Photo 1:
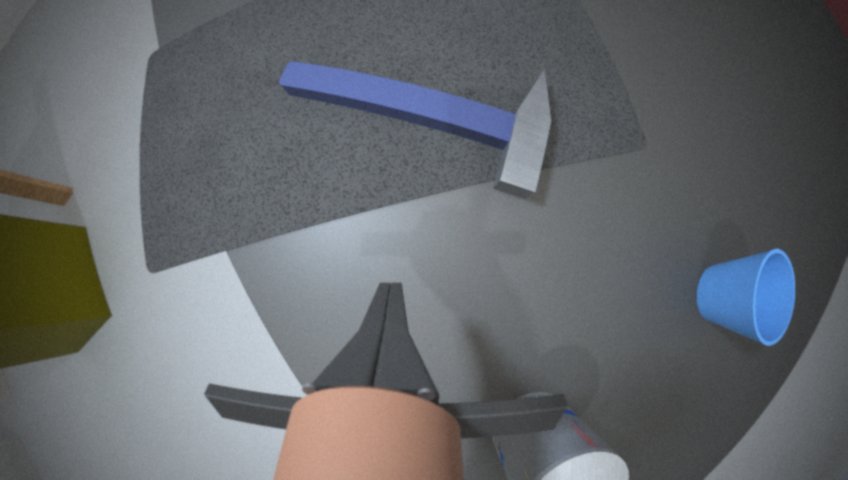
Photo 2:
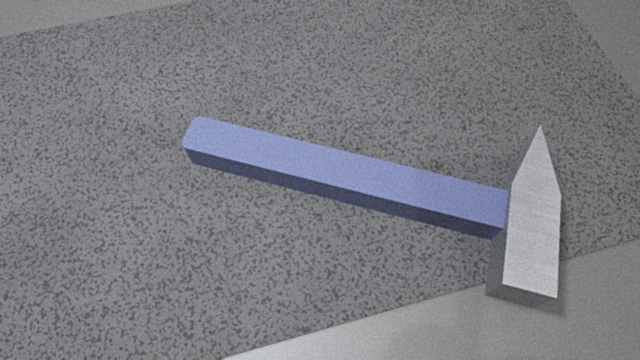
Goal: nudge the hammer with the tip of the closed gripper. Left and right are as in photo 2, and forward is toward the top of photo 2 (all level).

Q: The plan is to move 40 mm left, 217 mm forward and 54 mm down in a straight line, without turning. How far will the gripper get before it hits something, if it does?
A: All the way
